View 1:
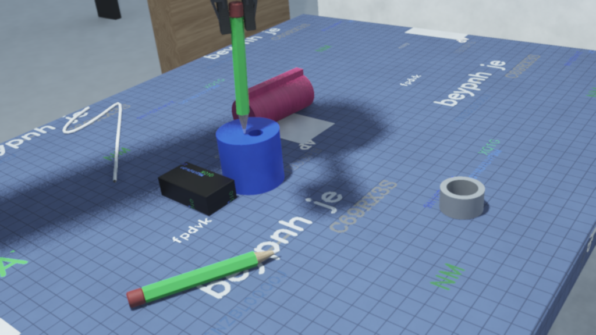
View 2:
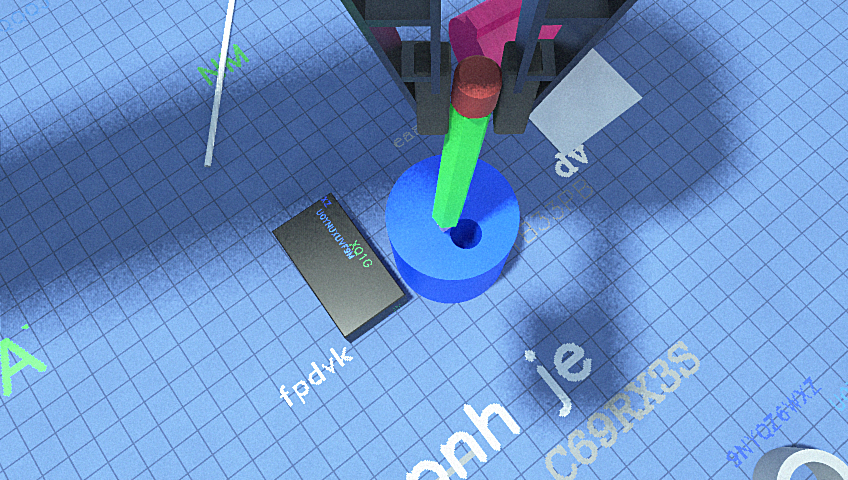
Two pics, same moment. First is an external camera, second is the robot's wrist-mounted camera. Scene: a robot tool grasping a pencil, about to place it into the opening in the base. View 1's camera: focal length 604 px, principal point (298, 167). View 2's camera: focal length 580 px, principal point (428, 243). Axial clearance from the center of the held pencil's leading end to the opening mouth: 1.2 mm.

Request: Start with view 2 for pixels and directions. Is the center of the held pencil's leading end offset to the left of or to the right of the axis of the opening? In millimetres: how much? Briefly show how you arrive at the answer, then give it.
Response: Leading end at (442, 231), opening at (466, 233)
Gap along the axis ≈ 1.2 mm
Pushed straight in, it lands at (442, 232)
Its miss has a component of 23.3 px left
Scale that way ≈ 2.55 px/mm
Offset = 23.3 / 2.55 = 9.1 mm
=> 9.1 mm left
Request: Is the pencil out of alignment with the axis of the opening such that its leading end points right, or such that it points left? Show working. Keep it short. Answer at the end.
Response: Leading end at (442, 231)
50 mm back along its center line: (454, 179)
If it were straight, that would be at (444, 181)
The difference has a component of 9.8 px right
At about 3.24 px/mm, that's 9.8 / 3.24 = 3.0 mm
Its top leans asin(3.0 / 50) = 3° that way, so its leading end points left
=> Left
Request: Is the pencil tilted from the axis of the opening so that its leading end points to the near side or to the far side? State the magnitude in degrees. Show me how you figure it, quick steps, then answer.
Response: Leading end at (442, 231)
50 mm back along its center line: (454, 179)
If it were straight, that would be at (444, 181)
The difference has a component of 2.2 px to the far side
At about 3.0 px/mm, that's 2.2 / 3.0 = 0.7 mm
Its top leans asin(0.7 / 50) = 1° that way, so its leading end points to the near side
=> 1° to the near side
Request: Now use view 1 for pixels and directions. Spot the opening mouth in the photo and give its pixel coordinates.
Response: (255, 133)
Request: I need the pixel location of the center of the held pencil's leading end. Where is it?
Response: (244, 133)
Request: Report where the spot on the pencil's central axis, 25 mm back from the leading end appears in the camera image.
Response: (242, 105)
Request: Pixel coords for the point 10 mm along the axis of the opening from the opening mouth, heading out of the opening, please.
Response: (254, 122)
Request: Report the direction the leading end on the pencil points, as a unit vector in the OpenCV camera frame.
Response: [0.02, 0.88, 0.47]
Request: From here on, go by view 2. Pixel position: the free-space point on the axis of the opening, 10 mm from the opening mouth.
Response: (467, 225)
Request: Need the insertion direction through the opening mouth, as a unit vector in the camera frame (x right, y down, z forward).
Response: [0.01, 0.29, 0.96]
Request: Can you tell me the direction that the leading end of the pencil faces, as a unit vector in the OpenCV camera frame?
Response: [-0.05, 0.30, 0.95]
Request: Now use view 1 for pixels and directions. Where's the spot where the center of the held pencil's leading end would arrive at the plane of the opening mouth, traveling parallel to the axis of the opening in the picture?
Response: (244, 134)
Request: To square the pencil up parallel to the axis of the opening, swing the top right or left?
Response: Left
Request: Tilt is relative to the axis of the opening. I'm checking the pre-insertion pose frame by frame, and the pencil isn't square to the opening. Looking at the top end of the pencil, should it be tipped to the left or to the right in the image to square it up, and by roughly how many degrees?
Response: To the left, about 3°
